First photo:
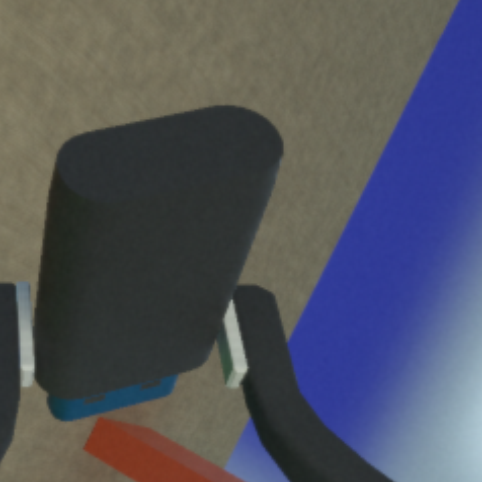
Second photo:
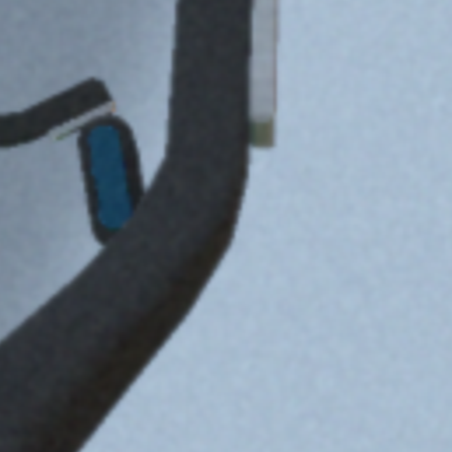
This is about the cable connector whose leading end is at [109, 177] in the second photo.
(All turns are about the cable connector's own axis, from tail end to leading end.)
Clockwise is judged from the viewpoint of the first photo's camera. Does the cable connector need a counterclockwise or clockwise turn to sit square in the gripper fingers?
clockwise
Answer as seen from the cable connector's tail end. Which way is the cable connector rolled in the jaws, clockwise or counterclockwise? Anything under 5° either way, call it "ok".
counterclockwise
